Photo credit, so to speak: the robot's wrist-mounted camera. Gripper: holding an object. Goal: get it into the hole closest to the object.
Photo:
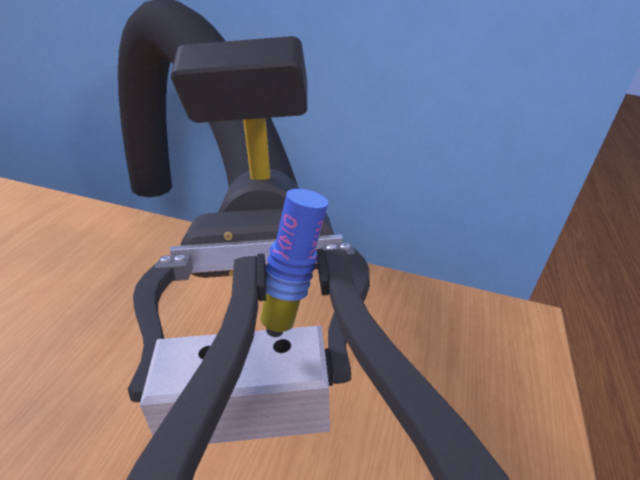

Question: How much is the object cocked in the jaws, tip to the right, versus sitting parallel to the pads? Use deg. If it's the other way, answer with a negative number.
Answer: -16
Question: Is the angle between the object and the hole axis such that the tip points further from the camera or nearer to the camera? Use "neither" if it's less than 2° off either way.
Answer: nearer
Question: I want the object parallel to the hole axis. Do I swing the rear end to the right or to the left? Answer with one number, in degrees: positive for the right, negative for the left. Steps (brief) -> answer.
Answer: Tip at (274, 331)
50 mm back along its center line: (307, 198)
If it were straight, that would be at (258, 205)
The difference has a component of 49.8 px to the right
At about 3.57 px/mm, that's 49.8 / 3.57 = 13.9 mm
Its rear end leans asin(13.9 / 50) = 16° that way, so its tip points to the left
Final answer: -16
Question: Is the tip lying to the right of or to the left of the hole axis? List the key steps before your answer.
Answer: Tip at (274, 331), hole at (282, 346)
Gap along the axis ≈ 9.6 mm
Pushed straight in, it lands at (276, 351)
Its miss has a component of 6.0 px to the left
Scale that way ≈ 2.87 px/mm
Offset = 6.0 / 2.87 = 2.1 mm
Final answer: left
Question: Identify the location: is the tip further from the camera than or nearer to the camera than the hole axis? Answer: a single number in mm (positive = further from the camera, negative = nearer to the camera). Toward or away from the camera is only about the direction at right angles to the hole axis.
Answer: -1.9
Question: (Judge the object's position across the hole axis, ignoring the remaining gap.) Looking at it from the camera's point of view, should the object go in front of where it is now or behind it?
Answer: behind
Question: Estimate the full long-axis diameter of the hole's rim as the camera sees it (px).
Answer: 19
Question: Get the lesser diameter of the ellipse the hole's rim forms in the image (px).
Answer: 14
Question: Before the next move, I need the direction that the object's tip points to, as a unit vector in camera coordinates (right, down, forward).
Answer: [-0.25, 0.85, 0.46]
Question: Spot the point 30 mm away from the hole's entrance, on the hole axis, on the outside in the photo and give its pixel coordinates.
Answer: (274, 281)
